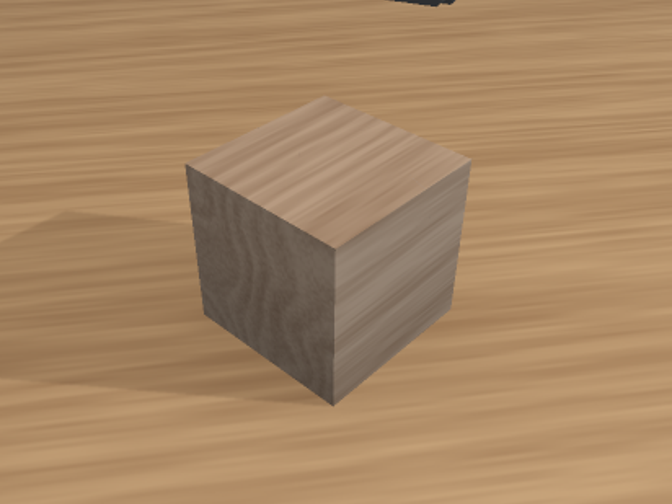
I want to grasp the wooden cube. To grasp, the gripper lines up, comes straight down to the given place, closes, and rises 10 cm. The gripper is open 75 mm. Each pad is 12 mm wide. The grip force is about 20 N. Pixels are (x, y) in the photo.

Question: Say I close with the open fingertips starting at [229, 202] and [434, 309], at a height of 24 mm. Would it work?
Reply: Yes.
